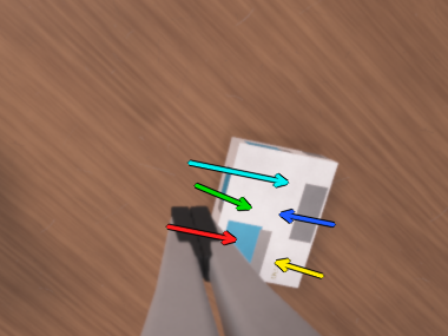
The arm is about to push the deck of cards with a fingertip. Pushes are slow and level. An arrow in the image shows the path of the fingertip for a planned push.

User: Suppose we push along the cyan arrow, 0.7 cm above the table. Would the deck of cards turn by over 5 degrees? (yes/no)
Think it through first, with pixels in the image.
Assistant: The push goes from (190, 162) to (285, 182).
In the image, it goes mostly right.
The center of mass is at (264, 212).
The push's line passes above the center of mass.
Pushing right, above the center of mass, turns it clockwise.
Answer: yes
